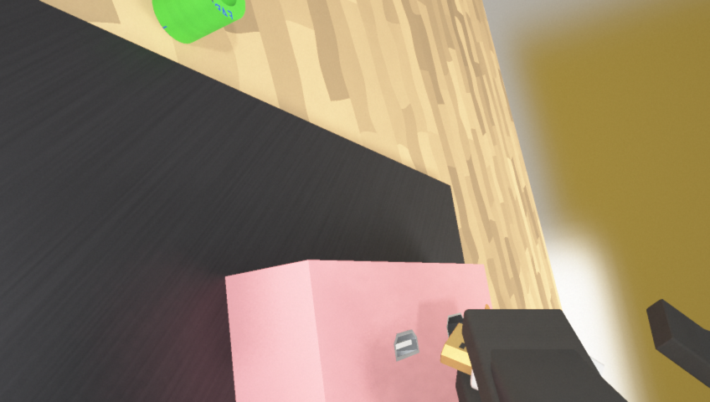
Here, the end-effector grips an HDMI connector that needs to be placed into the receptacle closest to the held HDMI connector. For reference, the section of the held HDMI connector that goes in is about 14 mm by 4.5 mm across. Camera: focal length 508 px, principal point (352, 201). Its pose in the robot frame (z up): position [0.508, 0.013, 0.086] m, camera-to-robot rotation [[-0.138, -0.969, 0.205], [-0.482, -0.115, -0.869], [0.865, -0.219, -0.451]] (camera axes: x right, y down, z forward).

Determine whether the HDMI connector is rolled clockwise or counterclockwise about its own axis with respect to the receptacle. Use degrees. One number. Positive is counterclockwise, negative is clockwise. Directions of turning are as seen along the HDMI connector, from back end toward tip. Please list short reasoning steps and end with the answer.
Across its tip, its midline runs from (450, 346) to (451, 332)
Matched to the receptacle, that would run from (448, 347) to (453, 331)
So it's rolled about 29° counterclockwise
Final answer: 29
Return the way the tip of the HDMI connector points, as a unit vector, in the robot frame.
[0.44, 0.01, -0.90]
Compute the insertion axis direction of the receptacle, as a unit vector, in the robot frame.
[0.00, 0.00, -1.00]
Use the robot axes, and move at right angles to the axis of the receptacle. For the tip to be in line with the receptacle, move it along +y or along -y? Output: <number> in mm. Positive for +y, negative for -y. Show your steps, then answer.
Move toward the bottom of the picture ≈ 0.0 mm, along [-1.00, 0.09, 0.00]
Move to the far side ≈ 0.0 mm, along [-0.09, -1.00, 0.00]
y: 0.0 × 0.09 + 0.0 × -1.0 = 0.0 mm
Final answer: 0.0
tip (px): (450, 339)
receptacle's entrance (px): (406, 344)
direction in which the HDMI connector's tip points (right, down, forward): [-0.84, -0.23, 0.48]
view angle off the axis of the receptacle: 66°
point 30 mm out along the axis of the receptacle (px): (516, 333)
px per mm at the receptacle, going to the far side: 1.5
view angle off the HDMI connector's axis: 76°
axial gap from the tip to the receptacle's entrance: 12.8 mm
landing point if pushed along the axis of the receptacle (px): (406, 344)
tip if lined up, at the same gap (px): (450, 339)
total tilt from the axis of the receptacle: 26°
